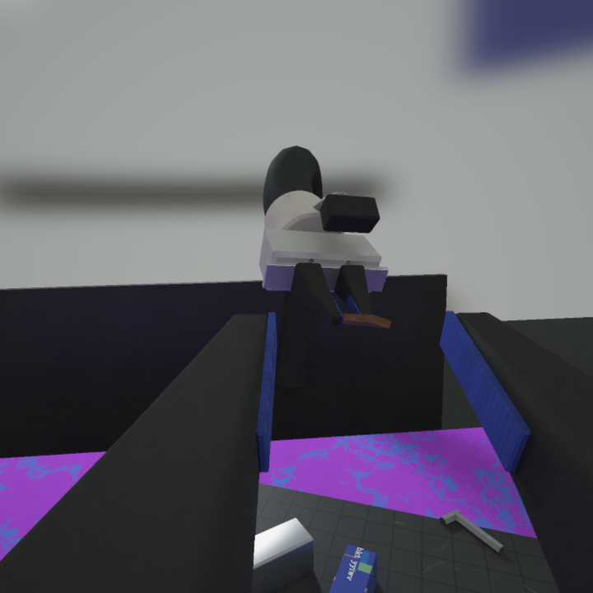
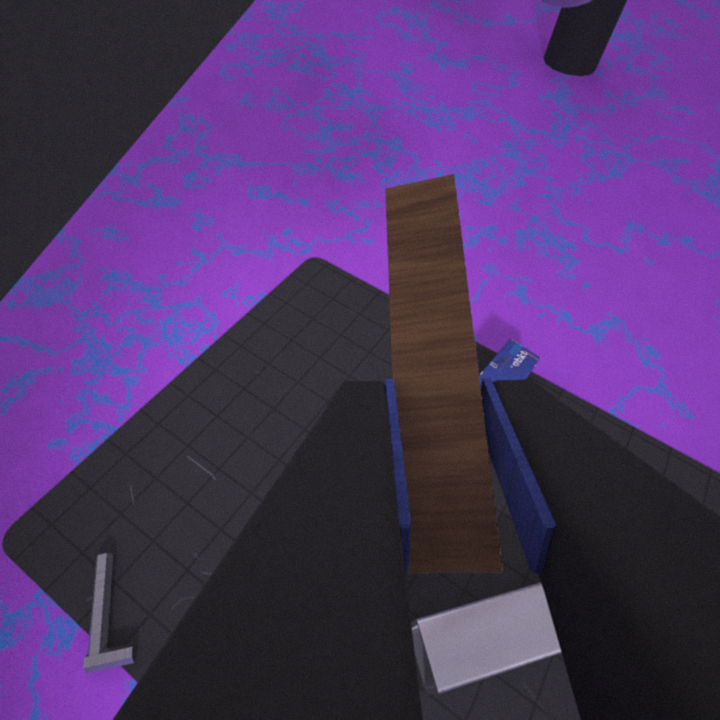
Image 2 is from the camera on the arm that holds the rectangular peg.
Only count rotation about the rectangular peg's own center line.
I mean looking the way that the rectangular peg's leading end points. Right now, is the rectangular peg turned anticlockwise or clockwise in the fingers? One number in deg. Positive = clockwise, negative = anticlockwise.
-15
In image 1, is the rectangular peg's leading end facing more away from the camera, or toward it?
Toward
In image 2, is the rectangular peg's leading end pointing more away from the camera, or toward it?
Away
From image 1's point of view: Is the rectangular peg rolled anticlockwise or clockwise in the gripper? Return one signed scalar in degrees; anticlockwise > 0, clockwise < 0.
-15
